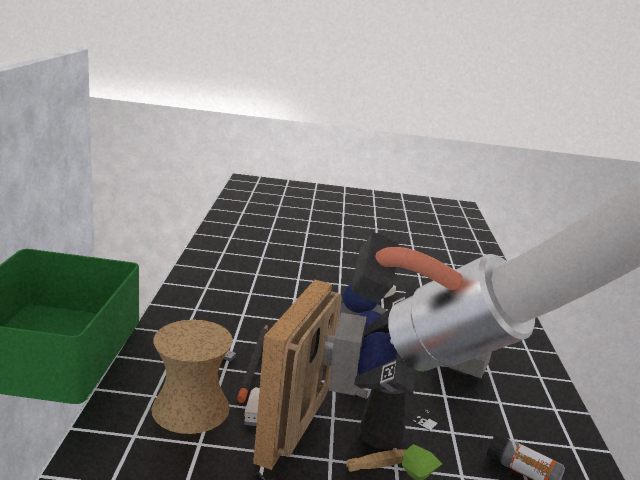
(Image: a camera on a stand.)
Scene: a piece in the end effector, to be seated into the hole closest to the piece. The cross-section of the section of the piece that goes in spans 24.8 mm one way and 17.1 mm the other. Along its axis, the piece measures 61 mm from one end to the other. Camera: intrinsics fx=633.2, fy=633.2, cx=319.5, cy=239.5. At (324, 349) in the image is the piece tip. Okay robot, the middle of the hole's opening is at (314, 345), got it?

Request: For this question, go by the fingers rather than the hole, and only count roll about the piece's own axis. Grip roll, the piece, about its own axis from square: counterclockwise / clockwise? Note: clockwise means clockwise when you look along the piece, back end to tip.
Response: clockwise
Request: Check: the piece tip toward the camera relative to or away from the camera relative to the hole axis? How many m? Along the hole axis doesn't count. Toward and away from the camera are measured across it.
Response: Can't tell exactly from this view: probably between 0.0100 m toward and 0.0050 m away. A closer look or another angle would help.
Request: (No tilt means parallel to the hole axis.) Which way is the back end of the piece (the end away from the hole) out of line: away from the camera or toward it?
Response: Away from the camera
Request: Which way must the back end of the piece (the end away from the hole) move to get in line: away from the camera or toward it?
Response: Toward it
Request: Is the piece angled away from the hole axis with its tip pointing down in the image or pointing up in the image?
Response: down
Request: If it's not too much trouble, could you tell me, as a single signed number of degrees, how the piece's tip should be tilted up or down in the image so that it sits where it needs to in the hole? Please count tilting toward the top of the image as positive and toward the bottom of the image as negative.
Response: +6°
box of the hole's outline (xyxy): [309, 328, 319, 362]
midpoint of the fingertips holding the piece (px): (361, 358)
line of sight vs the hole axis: 76°
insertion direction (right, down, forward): [-0.94, -0.22, 0.27]
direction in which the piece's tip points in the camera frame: [-0.98, -0.15, 0.13]
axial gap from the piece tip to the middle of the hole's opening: 0.0089 m
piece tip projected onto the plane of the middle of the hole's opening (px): (315, 346)
